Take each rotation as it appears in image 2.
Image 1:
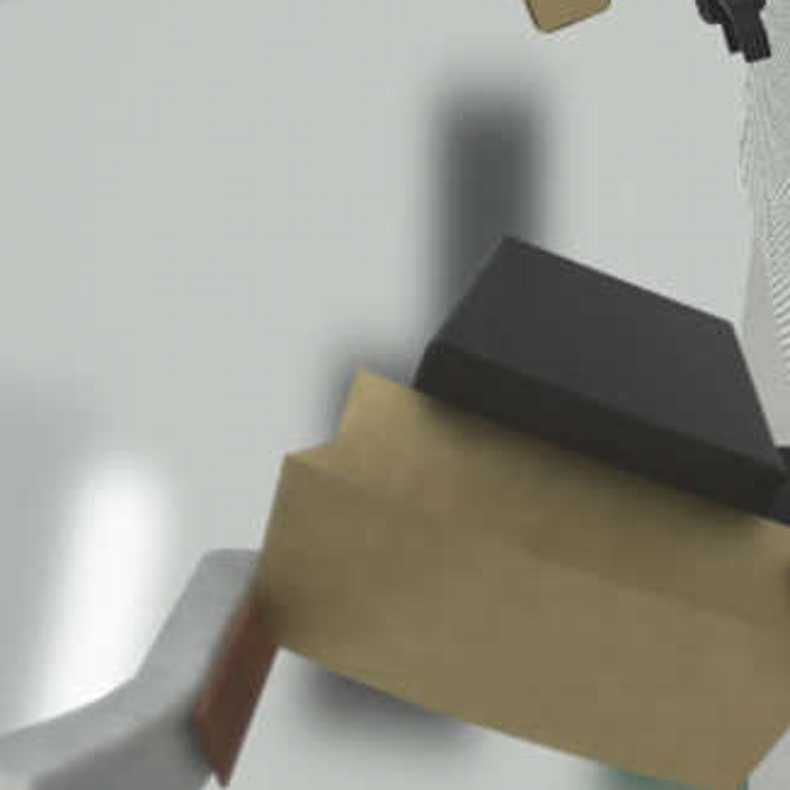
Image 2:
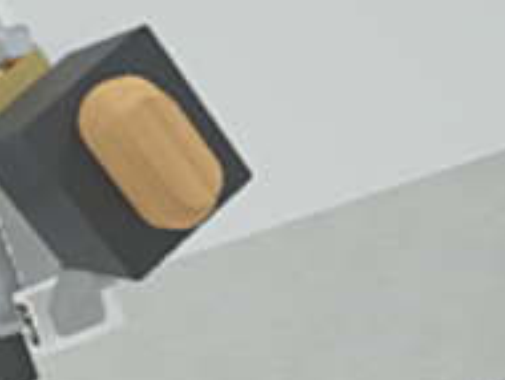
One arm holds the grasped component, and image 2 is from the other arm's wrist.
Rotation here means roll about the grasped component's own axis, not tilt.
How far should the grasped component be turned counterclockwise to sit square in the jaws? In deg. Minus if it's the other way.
-20

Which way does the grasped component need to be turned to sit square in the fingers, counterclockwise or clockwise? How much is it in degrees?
Clockwise, 20°
